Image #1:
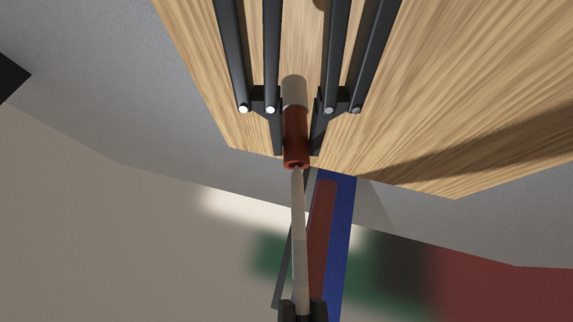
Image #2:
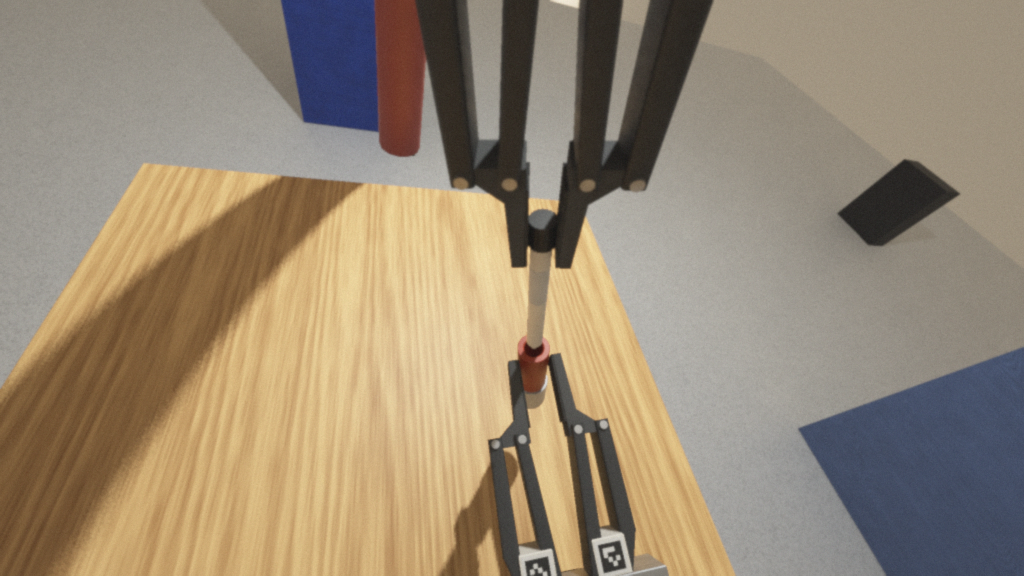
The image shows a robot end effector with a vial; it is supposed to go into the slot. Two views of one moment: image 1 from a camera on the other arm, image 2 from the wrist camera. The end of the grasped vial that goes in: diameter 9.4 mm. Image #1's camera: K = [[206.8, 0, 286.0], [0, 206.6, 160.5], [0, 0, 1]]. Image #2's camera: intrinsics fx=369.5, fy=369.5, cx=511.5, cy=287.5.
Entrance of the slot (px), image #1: (296, 165)
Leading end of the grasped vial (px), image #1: (296, 166)
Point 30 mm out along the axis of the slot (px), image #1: (298, 206)
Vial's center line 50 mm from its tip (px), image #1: (298, 238)
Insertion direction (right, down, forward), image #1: [-0.02, -0.92, 0.39]
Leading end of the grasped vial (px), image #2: (533, 346)
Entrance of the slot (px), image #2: (533, 347)
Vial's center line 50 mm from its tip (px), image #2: (537, 298)
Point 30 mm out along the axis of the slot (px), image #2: (535, 321)
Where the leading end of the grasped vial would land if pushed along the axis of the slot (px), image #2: (533, 347)
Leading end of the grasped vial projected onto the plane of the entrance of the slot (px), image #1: (296, 165)
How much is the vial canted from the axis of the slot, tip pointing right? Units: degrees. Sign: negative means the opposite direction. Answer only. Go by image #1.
0
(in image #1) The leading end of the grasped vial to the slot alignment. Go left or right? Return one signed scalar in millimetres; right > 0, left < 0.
+0.2
